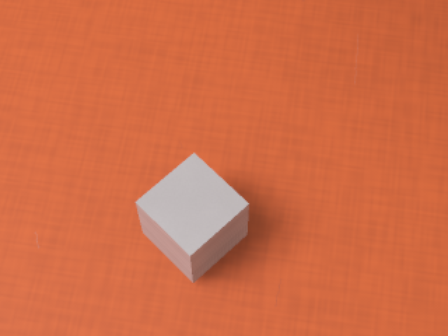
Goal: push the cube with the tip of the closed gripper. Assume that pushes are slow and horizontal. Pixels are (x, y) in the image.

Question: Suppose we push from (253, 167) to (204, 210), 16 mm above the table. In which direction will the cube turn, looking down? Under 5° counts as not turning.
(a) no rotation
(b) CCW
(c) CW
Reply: a
